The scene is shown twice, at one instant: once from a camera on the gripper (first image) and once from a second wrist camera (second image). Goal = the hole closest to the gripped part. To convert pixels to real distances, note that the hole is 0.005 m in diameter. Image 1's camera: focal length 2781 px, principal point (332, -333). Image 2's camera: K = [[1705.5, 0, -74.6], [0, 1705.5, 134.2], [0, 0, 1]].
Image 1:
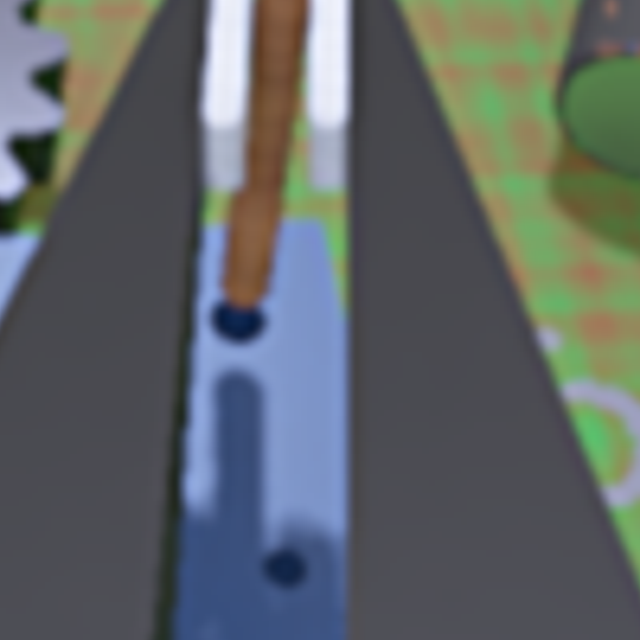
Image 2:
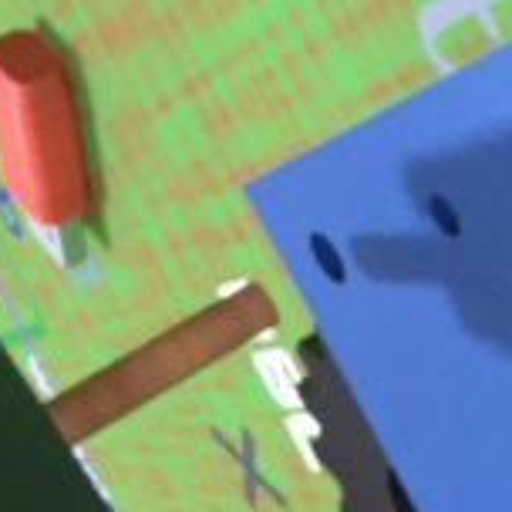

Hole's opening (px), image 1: (237, 320)
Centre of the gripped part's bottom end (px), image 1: (245, 283)
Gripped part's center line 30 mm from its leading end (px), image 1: (279, 30)
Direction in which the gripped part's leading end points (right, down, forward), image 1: [-0.10, 0.76, 0.64]
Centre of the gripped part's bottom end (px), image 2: (263, 302)
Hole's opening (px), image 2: (327, 257)
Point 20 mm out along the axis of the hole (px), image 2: (129, 363)
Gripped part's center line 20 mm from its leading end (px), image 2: (62, 422)
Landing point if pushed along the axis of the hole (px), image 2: (340, 261)
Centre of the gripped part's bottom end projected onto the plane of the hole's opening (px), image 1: (233, 342)

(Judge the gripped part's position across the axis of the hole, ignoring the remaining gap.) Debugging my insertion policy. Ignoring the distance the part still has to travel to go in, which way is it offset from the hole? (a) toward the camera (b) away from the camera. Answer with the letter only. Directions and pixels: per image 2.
a

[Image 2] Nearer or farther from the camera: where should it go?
farther

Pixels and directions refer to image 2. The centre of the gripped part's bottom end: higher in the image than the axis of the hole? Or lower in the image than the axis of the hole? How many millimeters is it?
Lower, 1 mm

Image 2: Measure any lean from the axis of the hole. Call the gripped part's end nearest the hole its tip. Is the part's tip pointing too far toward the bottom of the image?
No

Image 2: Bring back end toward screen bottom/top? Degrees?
Toward screen top, 2°

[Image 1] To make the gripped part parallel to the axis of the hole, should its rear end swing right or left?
Right
